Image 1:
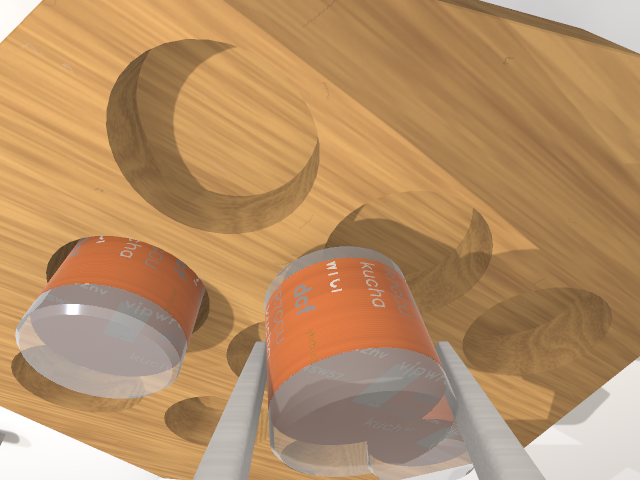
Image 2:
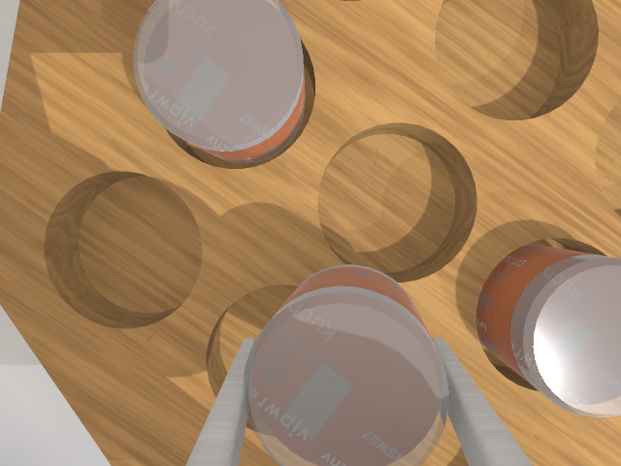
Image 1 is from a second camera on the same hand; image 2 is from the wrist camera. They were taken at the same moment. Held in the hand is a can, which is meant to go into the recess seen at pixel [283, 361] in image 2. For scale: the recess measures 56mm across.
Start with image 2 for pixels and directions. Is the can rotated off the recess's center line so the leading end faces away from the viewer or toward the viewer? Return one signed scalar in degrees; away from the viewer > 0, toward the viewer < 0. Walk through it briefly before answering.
If it were straight, the can would be seen about 18° from end-on
It's seen about 18° from end-on
Its back end leans 18 - 18 = 0°
Answer: 0
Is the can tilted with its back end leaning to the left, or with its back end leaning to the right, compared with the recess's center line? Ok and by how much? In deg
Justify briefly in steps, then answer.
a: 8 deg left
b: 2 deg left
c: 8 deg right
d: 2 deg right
Leading end at [350, 332]
30 mm back along its center line: [346, 366]
If it were straight, that would be at [360, 366]
The difference has a component of 14.8 px to the left
At about 3.65 px/mm, that's 14.8 / 3.65 = 4.1 mm
Its back end leans asin(4.1 / 30) = 8° that way, so its leading end points to the right
Answer: a
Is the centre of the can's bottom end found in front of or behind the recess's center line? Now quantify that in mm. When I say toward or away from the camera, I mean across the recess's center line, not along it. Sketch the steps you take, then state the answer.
Image 2: leading end at [350, 332], recess at [283, 361]
Image 1: leading end at [335, 296], recess at [405, 262]
Let g be the gap along the axis, d the offset away from image 2's camera, and s the offset to the right in image 2
s ≈ 23.8 mm
In image 2 it looks -13.1 mm out along the axis: 0.37 g + 0.91 d - 0.2 s = -13.1
In image 1 it looks 6.2 mm out along the axis: 0.69 g - 0.69 d - 0.19 s = 6.2
Solving: g = 4.5 mm, d = -11.0 mm
Answer: in front, 11.0 mm
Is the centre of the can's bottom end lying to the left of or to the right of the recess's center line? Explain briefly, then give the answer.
Leading end at [350, 332], recess at [283, 361]
Gap along the axis ≈ 4.4 mm
Pushed straight in, it lands at [349, 328]
Its miss has a component of 66.6 px to the right
Scale that way ≈ 2.79 px/mm
Offset = 66.6 / 2.79 = 23.9 mm
Answer: right
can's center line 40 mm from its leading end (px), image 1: [359, 407]
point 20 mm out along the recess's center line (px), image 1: [417, 308]
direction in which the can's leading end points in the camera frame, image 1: [-0.13, -0.63, 0.77]
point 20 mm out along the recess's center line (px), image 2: [279, 386]
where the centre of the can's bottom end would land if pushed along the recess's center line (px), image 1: [334, 287]
